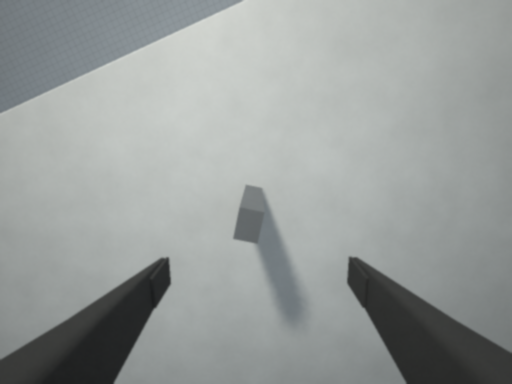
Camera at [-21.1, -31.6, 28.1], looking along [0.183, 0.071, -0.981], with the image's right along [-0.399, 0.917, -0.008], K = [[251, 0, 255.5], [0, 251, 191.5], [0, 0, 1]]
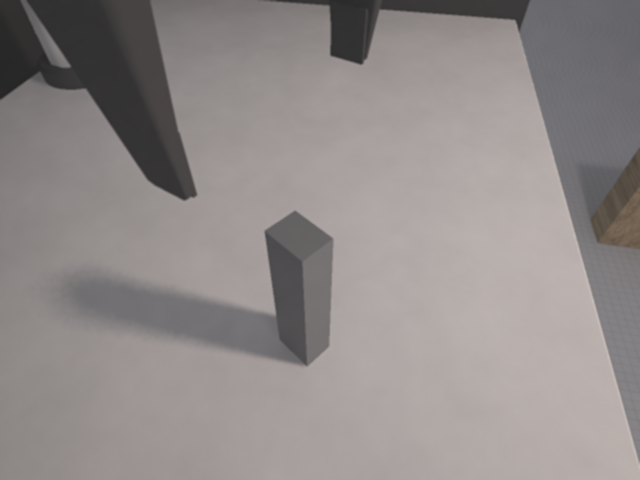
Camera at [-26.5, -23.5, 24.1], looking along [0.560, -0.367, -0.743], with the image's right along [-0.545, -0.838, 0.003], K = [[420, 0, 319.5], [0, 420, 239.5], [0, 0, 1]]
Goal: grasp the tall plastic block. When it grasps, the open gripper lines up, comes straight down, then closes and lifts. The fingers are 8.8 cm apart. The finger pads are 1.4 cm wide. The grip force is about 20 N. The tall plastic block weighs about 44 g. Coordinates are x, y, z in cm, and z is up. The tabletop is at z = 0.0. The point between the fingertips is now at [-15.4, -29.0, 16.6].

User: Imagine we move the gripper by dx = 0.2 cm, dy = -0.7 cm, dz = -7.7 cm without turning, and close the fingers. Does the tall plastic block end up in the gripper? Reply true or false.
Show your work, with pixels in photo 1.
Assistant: Open fingertips: [194, 220] and [305, 220]
Their height above the table: 9.0 cm
Way in: clear.
The fingers overlap it by 1.1 cm from their tips.
Width at the pads: 2.2 cm
Once gripped, the pads press on it head-on.
Weight: about 44 g
Center of mass: [250, 208], 0.1 cm horizontally from the middle of where it's gripped
The pads can hold that.
Answer: true
